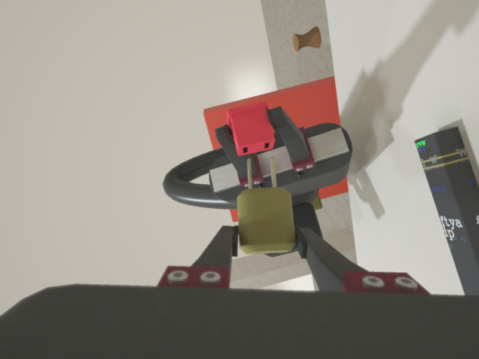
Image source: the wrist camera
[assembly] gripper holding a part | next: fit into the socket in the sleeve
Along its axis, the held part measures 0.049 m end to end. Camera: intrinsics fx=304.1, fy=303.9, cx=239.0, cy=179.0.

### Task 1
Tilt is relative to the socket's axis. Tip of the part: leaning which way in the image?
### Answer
Right
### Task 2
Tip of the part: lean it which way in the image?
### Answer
Left
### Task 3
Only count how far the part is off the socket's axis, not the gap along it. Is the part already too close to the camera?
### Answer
Yes
